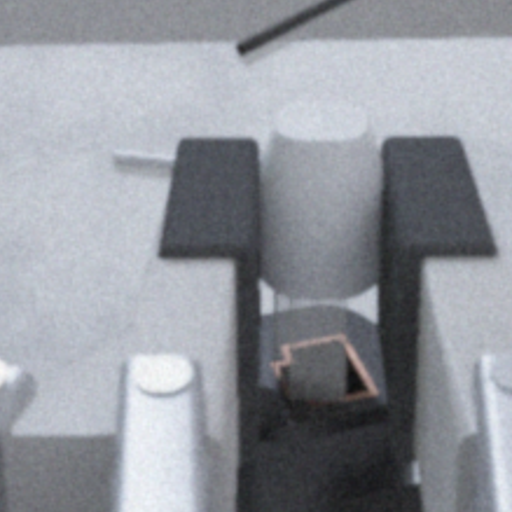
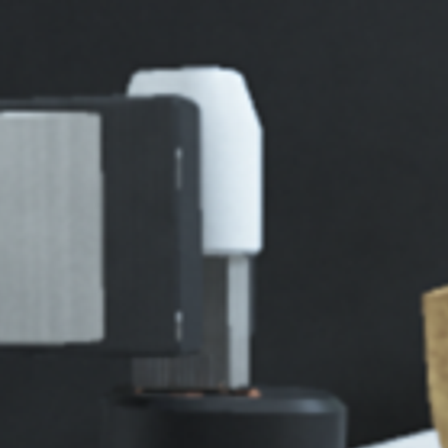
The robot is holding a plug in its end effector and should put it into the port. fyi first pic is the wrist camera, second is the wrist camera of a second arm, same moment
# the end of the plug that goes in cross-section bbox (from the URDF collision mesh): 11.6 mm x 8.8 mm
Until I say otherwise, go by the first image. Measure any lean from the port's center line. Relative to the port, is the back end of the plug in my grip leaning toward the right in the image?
Yes
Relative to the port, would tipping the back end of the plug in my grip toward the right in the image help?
No
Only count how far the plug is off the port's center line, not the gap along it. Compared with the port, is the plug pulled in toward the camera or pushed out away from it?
Pulled in
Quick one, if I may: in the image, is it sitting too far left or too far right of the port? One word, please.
left
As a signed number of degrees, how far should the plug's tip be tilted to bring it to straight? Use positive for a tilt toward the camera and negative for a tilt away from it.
+1.6°
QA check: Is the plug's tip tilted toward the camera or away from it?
The tip is tilted 1.6° away from the camera.
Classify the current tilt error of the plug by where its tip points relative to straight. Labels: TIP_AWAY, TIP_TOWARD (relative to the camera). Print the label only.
TIP_AWAY
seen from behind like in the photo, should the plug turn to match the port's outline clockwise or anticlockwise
anticlockwise
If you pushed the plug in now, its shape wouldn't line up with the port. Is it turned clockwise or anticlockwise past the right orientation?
It's turned clockwise past it.
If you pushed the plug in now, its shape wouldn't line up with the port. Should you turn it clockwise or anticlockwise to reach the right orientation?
Turn it anticlockwise.
